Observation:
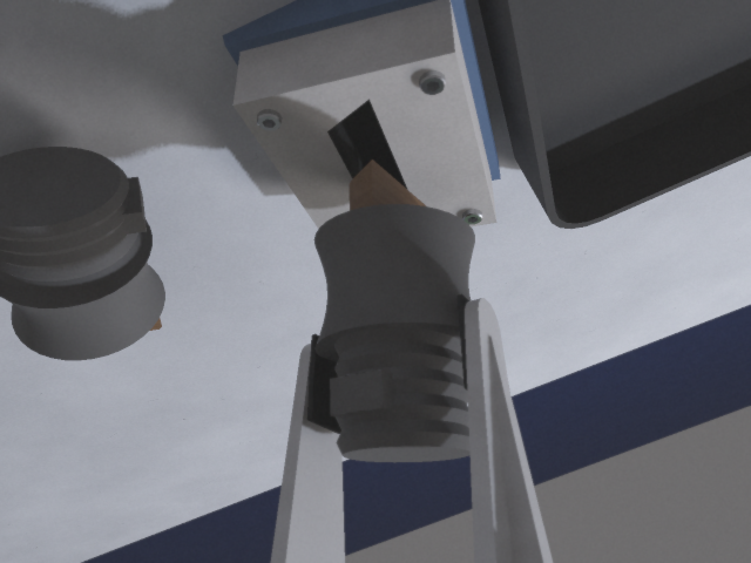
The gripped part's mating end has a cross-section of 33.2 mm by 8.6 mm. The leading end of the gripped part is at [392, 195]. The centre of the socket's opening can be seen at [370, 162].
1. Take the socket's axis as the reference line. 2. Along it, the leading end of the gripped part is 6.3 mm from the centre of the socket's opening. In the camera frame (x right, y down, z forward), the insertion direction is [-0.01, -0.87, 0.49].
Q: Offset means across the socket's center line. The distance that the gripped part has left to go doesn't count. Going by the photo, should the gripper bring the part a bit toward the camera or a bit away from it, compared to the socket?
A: A bit toward the camera, 4.1 mm.
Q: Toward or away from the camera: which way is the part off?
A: Away from the camera
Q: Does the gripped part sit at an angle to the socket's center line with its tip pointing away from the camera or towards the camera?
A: Towards
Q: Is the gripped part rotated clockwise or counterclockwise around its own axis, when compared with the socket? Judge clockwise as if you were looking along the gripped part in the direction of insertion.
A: Counterclockwise
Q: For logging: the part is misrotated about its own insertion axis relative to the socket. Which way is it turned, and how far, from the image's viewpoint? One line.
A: counterclockwise 14 degrees
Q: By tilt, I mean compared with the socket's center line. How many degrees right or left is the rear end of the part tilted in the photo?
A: 2° right.
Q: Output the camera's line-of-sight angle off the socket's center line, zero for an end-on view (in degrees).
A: 51 degrees
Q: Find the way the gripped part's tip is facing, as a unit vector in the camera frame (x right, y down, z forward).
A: [-0.04, -0.93, 0.37]
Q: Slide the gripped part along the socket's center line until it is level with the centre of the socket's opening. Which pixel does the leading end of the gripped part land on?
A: [392, 173]
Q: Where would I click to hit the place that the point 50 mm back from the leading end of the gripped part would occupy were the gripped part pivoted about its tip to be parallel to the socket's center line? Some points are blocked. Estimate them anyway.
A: [398, 410]
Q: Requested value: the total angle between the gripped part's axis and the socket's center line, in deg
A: 8 degrees
